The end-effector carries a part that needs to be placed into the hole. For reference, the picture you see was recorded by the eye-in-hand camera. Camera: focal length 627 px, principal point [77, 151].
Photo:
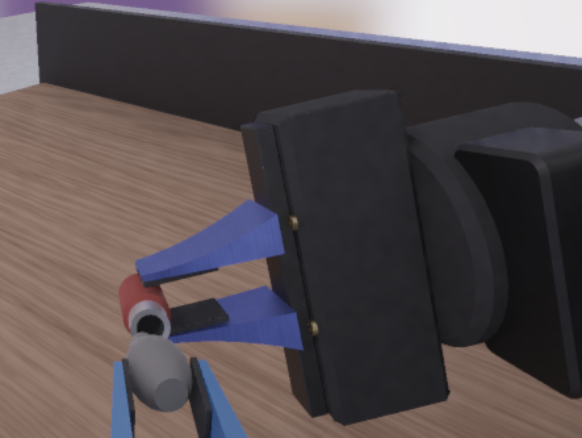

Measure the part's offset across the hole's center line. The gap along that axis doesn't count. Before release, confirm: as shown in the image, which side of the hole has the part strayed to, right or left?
Left

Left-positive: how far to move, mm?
-4 mm

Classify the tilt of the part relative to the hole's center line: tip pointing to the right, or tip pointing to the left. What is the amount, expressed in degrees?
left, 7.0°

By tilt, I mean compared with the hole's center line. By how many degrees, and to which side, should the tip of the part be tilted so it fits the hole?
7.0° to the right

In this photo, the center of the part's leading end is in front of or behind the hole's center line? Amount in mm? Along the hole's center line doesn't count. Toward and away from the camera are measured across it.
behind, 3 mm

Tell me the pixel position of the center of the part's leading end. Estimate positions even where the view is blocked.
[141, 343]

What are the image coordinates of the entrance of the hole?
[150, 328]

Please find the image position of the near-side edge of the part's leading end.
[138, 332]

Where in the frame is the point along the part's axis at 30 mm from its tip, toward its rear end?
[169, 392]

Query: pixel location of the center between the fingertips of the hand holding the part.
[158, 378]

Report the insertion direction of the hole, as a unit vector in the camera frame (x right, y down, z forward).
[0.00, -0.11, 0.99]

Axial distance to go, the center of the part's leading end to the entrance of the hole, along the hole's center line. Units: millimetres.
2 mm

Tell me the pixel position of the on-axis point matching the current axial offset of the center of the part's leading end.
[151, 330]
